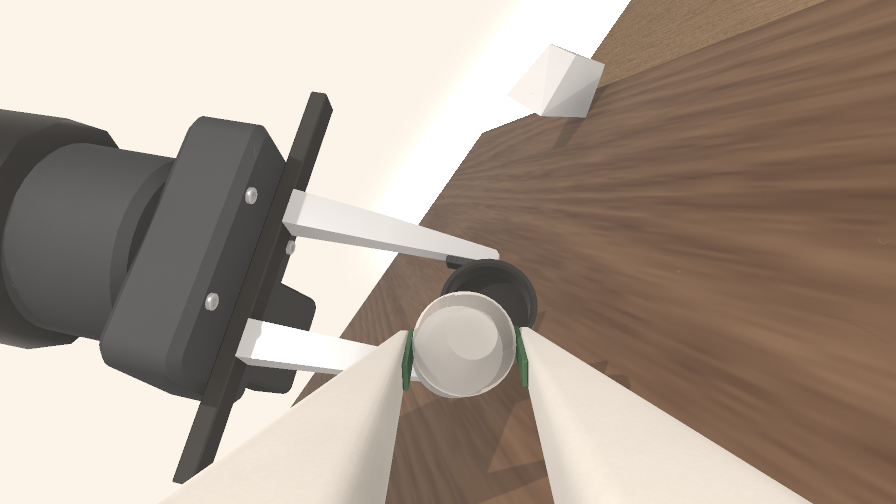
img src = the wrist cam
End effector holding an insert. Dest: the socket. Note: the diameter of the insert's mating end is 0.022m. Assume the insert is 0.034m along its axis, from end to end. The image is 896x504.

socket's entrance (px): x=488, y=304
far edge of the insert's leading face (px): x=454, y=316
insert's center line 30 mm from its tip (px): x=469, y=337
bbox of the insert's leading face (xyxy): [413, 316, 492, 396]
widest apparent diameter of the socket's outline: 84 px
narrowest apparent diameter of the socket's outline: 80 px
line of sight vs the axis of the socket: 18°
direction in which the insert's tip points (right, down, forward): [-0.11, 0.28, 0.95]
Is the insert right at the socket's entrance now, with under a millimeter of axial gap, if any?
no
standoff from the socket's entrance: 8.8 mm
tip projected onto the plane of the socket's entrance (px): x=454, y=363
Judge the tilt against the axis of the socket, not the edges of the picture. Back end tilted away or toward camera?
toward
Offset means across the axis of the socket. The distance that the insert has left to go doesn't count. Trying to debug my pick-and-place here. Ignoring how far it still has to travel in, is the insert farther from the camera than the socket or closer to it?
Closer
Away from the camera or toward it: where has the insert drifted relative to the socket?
Toward it
